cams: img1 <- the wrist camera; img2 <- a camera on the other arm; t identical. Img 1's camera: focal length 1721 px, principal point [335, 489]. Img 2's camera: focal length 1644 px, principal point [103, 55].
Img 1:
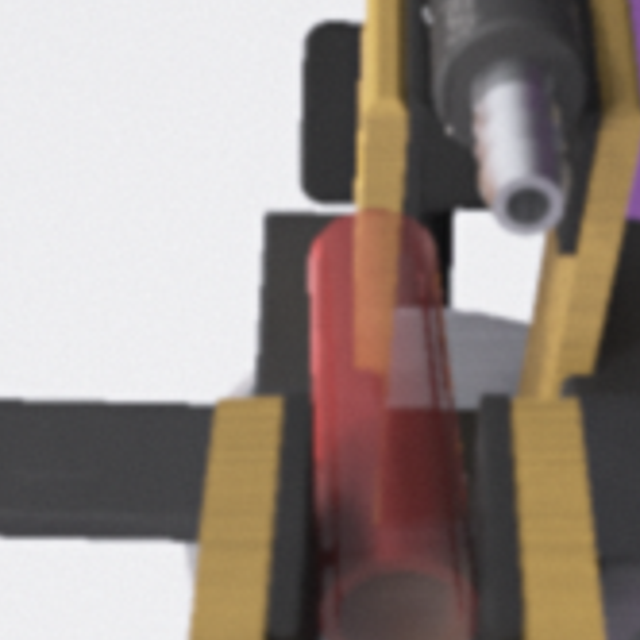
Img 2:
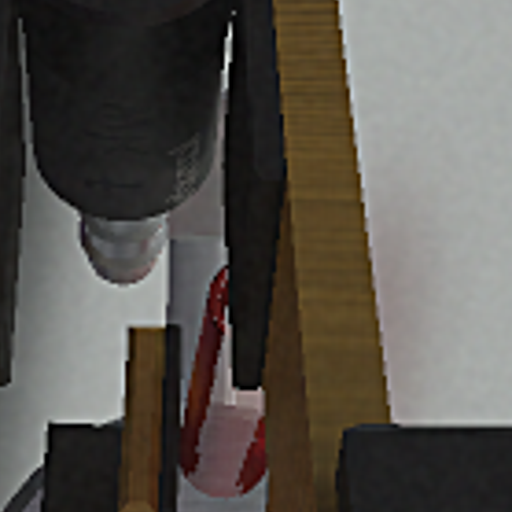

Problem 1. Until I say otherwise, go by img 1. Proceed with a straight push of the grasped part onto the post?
No. Tilt the grasped part's rear end 2° left, pivoting on its leading end. Shift the grasped part 12.6 mm right. Then slide it straight on.
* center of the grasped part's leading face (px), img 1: [373, 260]
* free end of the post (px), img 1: [527, 206]
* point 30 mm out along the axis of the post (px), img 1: [559, 448]
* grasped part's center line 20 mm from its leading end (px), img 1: [384, 417]
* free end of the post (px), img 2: [122, 254]
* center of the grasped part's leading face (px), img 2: [264, 302]
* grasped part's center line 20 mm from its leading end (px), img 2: [241, 385]
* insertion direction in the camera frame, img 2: [0.00, -0.56, -0.83]
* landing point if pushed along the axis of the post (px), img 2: [269, 273]
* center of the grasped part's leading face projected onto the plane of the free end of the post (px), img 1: [373, 219]

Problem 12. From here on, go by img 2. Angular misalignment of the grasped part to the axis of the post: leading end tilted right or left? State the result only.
right

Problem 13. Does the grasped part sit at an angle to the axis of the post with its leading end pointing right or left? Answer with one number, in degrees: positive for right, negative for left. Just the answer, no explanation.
2

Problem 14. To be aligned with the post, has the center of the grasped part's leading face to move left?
yes
